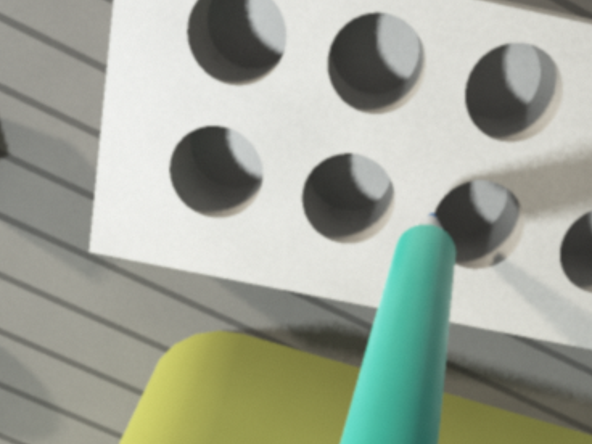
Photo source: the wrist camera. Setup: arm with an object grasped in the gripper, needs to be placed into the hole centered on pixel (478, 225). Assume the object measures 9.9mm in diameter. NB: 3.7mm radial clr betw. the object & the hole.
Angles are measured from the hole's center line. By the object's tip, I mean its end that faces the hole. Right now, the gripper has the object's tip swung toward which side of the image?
Right

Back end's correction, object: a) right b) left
a

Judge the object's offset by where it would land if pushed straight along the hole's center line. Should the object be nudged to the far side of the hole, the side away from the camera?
Yes

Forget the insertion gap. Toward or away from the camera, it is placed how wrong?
Too much toward the camera

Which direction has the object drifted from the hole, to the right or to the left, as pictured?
It has drifted to the left.
